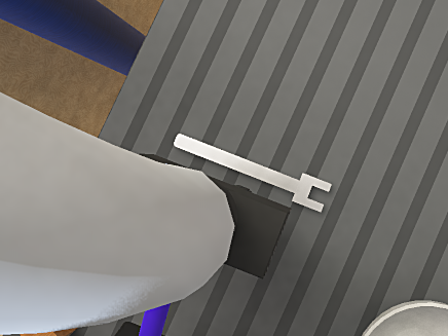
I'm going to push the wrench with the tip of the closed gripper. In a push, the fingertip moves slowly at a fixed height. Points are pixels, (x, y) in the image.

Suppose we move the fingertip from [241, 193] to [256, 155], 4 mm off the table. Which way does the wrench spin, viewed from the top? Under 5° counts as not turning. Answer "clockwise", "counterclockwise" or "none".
clockwise
